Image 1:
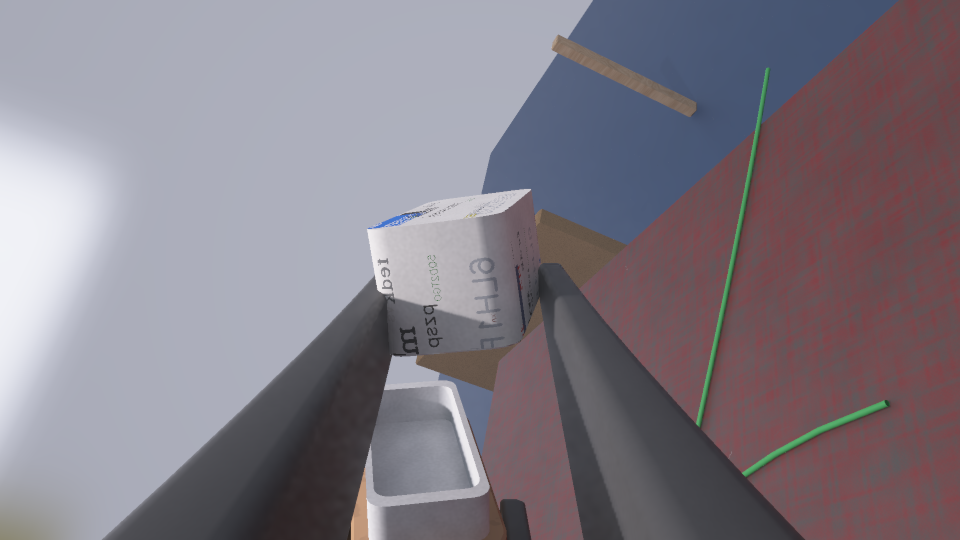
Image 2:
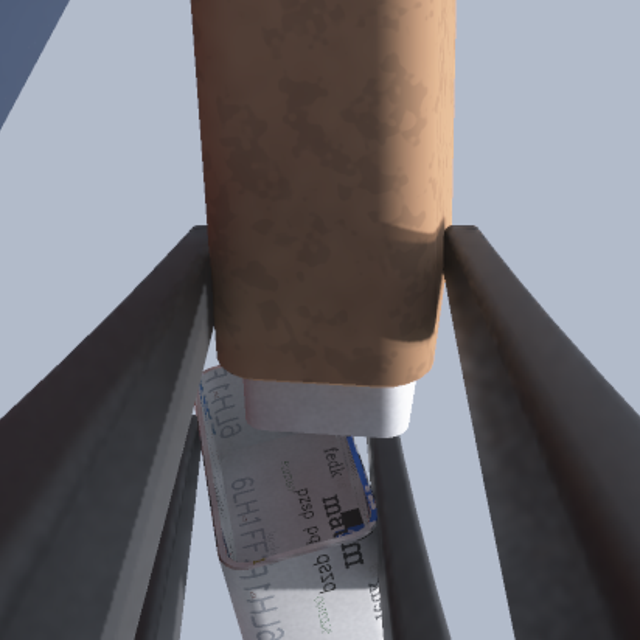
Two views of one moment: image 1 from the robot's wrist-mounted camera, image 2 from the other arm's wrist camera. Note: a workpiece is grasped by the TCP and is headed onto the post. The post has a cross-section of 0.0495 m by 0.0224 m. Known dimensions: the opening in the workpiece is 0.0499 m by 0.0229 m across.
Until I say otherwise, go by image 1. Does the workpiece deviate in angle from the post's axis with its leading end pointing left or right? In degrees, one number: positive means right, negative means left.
8

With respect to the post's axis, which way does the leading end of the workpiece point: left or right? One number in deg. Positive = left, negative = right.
-8

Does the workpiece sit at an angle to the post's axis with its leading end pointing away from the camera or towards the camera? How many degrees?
Towards, 7°

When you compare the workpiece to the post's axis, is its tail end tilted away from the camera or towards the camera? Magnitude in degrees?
Away, 7°

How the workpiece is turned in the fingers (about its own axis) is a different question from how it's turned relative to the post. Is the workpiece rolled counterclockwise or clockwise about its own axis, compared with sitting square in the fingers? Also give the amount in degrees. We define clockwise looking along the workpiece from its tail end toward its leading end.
Clockwise, 10°

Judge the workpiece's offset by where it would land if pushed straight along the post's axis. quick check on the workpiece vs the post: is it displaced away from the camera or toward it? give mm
away from the camera, 7.8 mm

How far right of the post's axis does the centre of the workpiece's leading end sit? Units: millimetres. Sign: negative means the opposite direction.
12.7

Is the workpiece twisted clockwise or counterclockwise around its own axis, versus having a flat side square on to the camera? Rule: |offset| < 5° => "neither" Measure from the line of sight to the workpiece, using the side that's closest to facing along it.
Clockwise

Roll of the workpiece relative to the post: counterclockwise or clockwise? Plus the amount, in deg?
Clockwise, 20°
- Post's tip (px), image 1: (417, 433)
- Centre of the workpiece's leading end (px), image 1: (476, 315)
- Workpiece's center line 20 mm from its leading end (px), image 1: (462, 222)
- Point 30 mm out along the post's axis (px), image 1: (413, 298)
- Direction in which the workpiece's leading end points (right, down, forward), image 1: [0.14, 0.98, 0.17]
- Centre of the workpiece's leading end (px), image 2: (276, 442)
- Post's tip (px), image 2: (348, 343)
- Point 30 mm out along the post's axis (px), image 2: (351, 503)
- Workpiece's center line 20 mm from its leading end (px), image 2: (297, 527)
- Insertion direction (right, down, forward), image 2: [-0.02, -0.92, -0.39]
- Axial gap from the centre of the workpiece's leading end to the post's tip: 23.2 mm
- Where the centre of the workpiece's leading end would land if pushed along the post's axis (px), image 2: (270, 320)
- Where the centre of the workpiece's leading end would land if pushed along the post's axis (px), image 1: (476, 414)
